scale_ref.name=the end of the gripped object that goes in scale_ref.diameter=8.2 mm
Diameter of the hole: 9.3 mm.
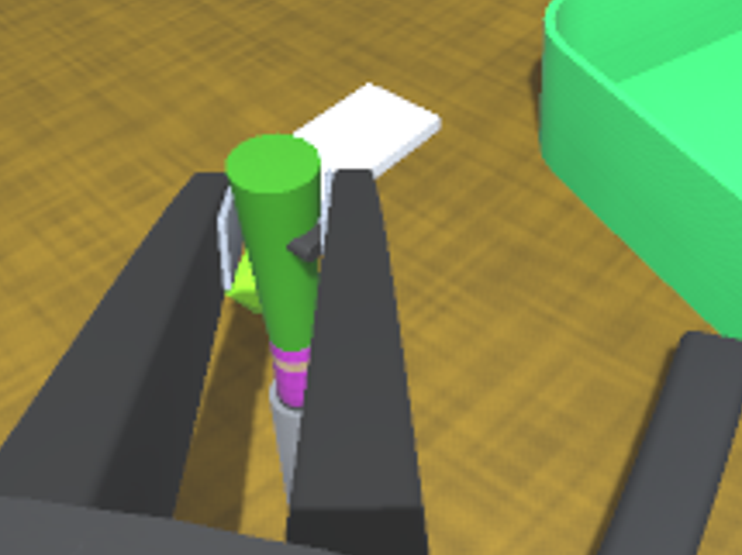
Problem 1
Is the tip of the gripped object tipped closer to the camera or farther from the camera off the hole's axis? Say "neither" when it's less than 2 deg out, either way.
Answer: neither
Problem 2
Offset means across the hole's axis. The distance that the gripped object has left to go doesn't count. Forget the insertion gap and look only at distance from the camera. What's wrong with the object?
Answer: Too close to the camera.
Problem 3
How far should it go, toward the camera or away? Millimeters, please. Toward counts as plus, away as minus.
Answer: -1.7 mm
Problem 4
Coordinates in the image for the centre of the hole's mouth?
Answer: (303, 391)
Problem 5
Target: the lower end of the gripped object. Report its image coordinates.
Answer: (300, 389)
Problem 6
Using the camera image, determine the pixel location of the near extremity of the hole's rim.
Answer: (305, 411)
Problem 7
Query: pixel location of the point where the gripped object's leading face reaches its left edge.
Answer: (278, 392)
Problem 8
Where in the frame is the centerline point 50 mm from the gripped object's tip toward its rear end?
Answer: (275, 183)
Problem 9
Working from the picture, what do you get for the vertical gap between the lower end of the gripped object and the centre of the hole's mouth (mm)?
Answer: 2.8 mm
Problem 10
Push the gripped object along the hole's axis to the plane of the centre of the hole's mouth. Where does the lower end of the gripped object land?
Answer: (302, 399)
